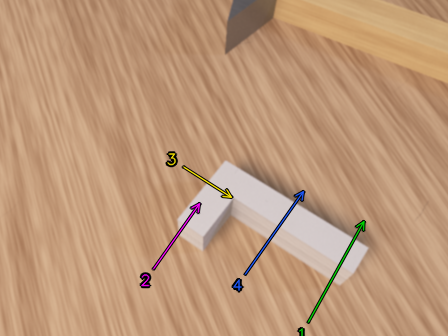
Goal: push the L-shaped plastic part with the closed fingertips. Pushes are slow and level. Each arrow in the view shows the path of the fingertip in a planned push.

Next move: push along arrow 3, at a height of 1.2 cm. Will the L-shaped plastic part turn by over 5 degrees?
No.

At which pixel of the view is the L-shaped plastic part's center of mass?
[263, 220]

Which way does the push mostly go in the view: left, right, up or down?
right

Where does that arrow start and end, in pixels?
From [183, 166] to [231, 197]
